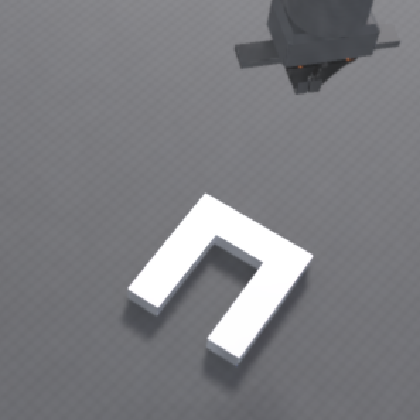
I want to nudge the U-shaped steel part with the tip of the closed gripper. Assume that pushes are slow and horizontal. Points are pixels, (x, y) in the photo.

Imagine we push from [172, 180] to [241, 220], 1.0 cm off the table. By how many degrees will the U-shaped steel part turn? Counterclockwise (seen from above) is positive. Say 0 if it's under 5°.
-23
